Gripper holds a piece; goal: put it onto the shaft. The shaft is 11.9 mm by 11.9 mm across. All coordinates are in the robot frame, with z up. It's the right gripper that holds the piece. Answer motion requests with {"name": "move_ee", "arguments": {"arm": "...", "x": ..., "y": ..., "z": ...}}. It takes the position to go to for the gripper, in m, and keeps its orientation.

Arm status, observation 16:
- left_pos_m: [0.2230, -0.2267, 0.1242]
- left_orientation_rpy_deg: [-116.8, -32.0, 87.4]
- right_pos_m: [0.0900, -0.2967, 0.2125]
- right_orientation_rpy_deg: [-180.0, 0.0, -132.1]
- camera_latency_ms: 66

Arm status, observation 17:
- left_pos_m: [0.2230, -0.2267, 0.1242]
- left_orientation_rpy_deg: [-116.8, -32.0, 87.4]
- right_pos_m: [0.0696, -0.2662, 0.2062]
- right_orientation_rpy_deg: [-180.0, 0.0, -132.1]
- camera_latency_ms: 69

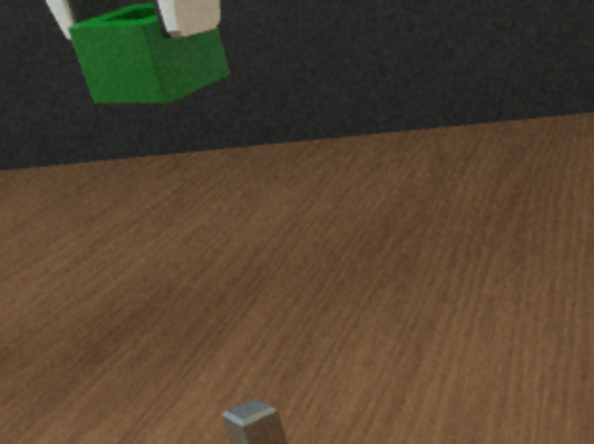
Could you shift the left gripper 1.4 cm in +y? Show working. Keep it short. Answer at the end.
Now at [0.2230, -0.2267, 0.1242]
Move by [0.0000, 0.0140, 0.0000]
x: 0.2230 + 0.0000 = 0.2230
y: -0.2267 + 0.0140 = -0.2127
z: 0.1242 + 0.0000 = 0.1242
Answer: {"name": "move_ee", "arguments": {"arm": "left", "x": 0.2230, "y": -0.2127, "z": 0.1242}}
